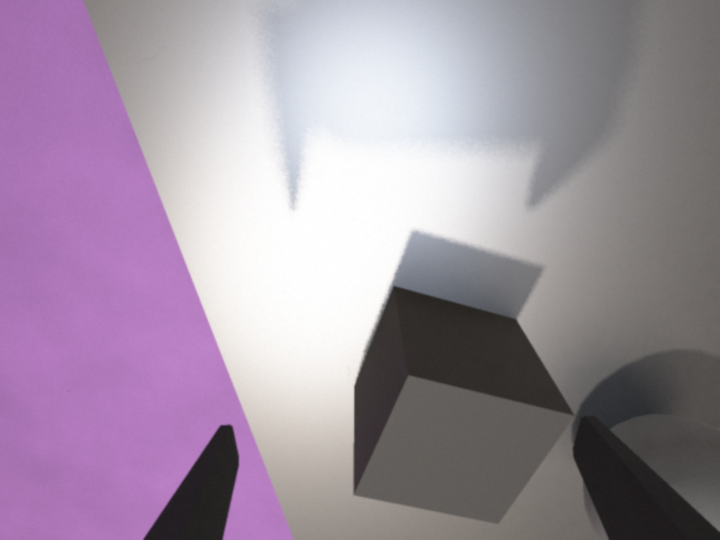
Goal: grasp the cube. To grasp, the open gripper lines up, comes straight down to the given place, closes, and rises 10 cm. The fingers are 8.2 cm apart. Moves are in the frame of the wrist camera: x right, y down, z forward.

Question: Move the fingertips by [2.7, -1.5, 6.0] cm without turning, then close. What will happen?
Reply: It's held firmly, and lifts cleanly.

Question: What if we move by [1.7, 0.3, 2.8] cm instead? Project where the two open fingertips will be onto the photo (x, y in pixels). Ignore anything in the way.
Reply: [317, 414] and [587, 408]

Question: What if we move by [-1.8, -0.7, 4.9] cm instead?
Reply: [223, 365] and [455, 360]
